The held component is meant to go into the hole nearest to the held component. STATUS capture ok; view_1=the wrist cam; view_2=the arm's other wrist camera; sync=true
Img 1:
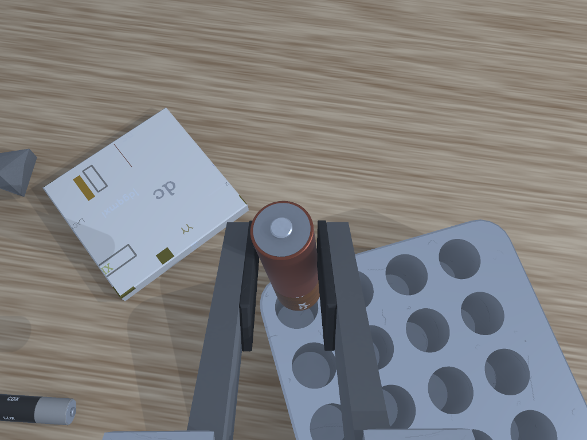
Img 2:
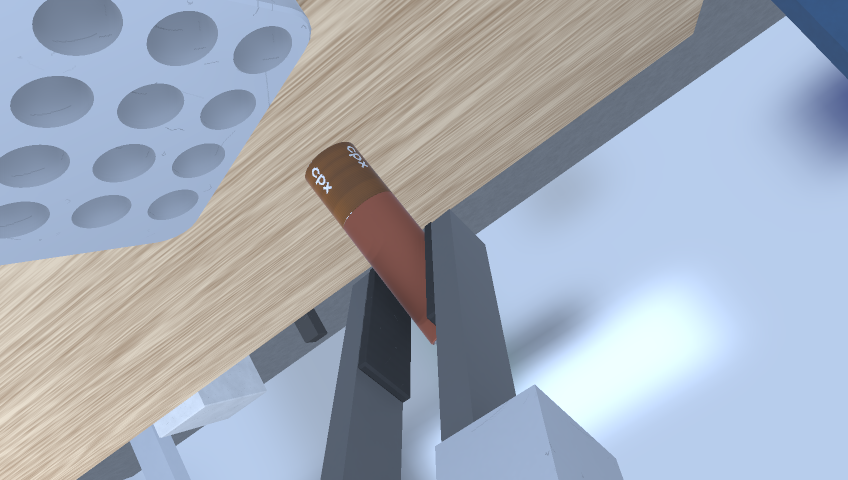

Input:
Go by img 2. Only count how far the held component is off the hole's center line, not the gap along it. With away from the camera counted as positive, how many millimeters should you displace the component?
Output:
1.1 mm

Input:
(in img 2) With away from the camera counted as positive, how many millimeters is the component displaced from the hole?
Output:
-1.1 mm

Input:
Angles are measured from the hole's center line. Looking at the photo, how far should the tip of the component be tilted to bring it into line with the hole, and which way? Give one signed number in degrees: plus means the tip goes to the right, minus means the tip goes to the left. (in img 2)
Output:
6°
